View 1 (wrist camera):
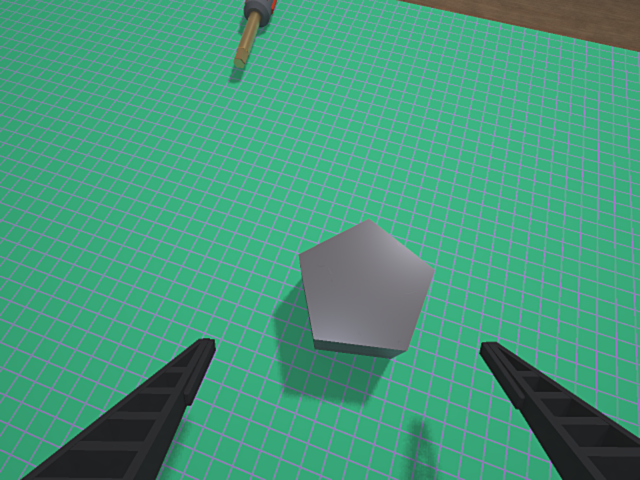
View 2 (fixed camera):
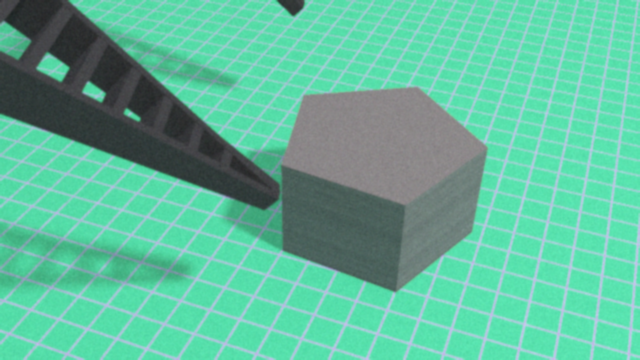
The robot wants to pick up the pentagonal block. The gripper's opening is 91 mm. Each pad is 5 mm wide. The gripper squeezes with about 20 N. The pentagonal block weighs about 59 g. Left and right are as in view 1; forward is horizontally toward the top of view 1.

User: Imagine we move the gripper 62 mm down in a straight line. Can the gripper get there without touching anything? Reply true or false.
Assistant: false
